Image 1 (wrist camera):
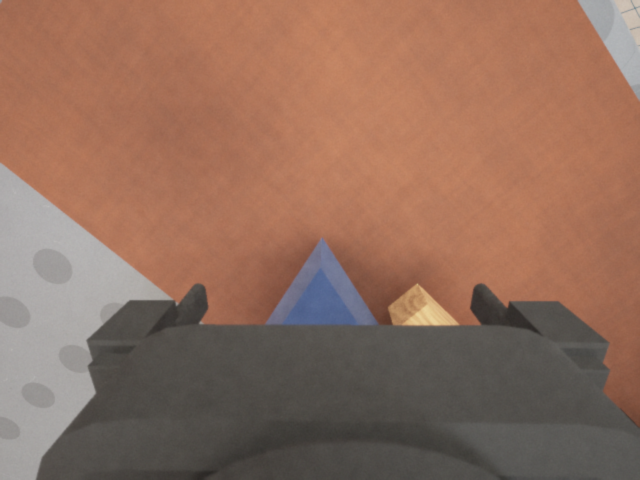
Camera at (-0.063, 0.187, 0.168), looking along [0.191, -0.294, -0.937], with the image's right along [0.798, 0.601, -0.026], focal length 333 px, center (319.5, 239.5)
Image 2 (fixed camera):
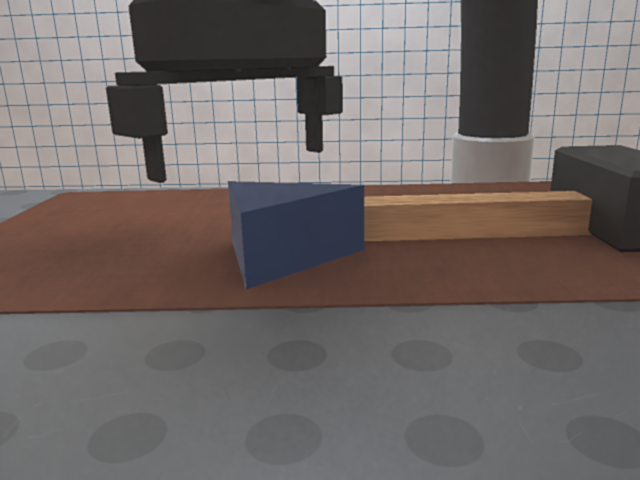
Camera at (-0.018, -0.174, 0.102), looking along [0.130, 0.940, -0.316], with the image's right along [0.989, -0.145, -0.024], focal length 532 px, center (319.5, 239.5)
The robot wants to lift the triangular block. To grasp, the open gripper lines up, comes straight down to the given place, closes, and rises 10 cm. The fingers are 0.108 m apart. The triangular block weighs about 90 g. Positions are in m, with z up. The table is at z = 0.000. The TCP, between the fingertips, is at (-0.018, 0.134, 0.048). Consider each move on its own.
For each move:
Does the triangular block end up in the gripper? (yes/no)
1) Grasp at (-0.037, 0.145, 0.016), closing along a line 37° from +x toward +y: no
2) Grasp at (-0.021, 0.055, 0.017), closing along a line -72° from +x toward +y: no
